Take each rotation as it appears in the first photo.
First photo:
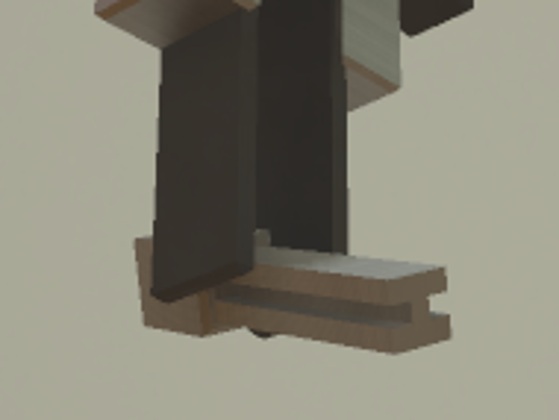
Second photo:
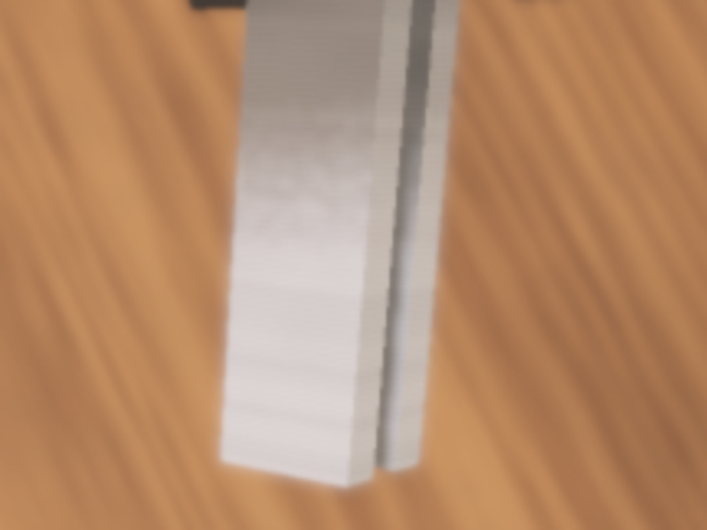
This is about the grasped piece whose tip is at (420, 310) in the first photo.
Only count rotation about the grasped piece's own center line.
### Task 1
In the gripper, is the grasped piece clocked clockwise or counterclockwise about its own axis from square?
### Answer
Counterclockwise
